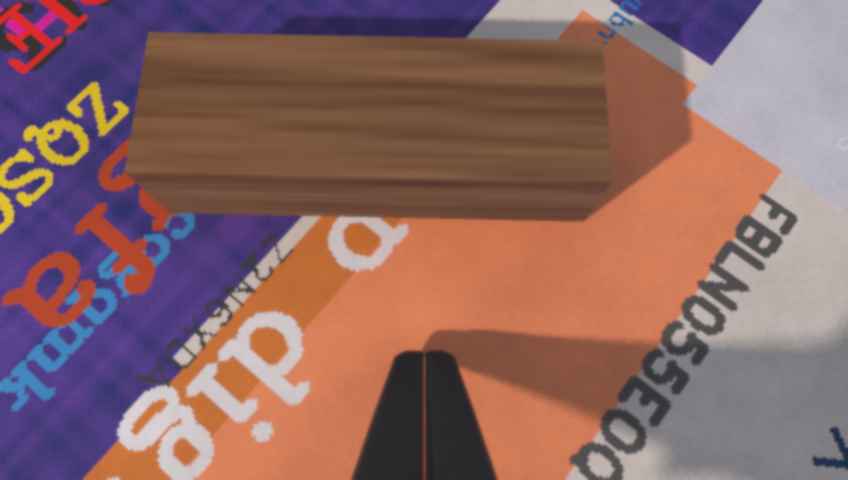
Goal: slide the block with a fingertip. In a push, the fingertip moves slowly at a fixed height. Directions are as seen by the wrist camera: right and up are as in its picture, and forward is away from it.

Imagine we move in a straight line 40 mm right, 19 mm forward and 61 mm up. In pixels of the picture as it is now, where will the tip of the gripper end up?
(583, 102)

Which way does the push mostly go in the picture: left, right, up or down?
up

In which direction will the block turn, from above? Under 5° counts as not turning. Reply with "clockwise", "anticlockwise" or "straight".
anticlockwise
